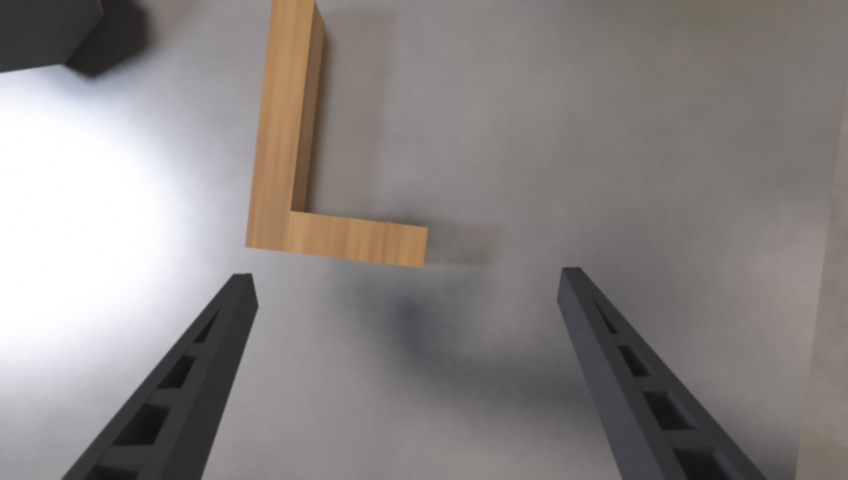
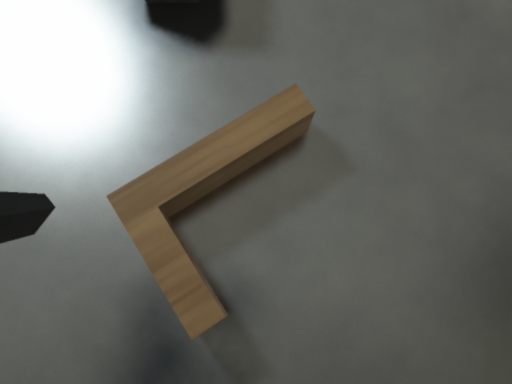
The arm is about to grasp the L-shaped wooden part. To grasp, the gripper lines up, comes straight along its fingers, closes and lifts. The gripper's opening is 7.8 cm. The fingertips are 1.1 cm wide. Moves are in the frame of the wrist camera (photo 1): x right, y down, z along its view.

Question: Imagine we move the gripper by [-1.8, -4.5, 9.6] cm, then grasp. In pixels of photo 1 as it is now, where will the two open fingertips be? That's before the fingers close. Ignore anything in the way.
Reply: [284, 166] and [463, 164]

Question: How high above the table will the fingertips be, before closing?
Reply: 2.2 cm

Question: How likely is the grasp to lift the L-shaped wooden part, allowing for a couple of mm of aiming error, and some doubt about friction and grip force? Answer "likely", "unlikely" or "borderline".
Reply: unlikely

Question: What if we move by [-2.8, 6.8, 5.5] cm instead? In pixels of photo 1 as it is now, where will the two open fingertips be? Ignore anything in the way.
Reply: [226, 466] and [444, 459]

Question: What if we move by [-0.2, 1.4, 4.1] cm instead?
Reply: [287, 321] and [521, 316]

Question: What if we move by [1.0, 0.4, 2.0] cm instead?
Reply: [312, 299] and [577, 293]

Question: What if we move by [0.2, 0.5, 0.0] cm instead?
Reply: [262, 309] and [566, 302]
